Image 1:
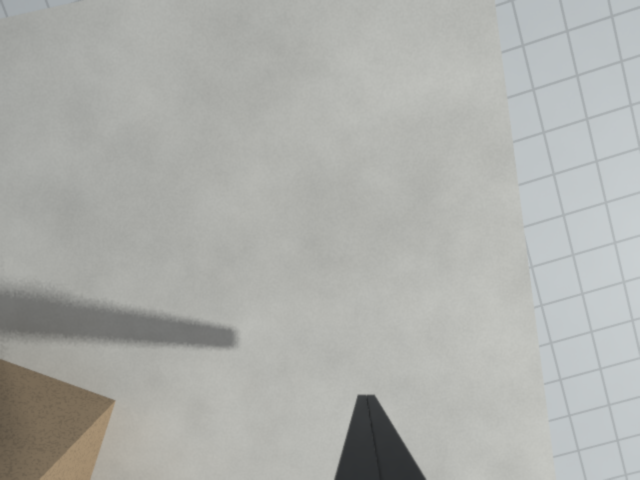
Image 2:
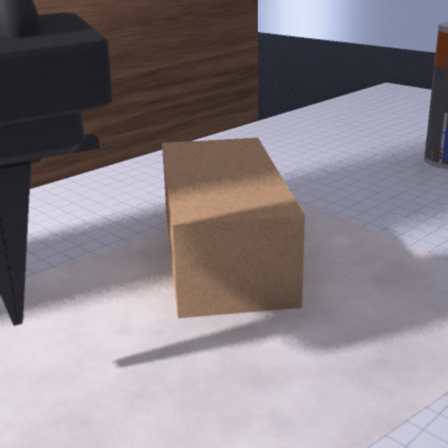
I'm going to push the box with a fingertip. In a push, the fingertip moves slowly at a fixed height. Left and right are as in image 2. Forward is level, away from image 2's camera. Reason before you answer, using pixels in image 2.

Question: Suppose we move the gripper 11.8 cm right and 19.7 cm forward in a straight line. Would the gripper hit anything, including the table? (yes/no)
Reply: Path of the gripper's tip: (16, 322) to (239, 182)
Height above the table: 4.0 cm to 4.0 cm
After 12.3 cm, a finger hits the box at (169, 199).
Answer: yes
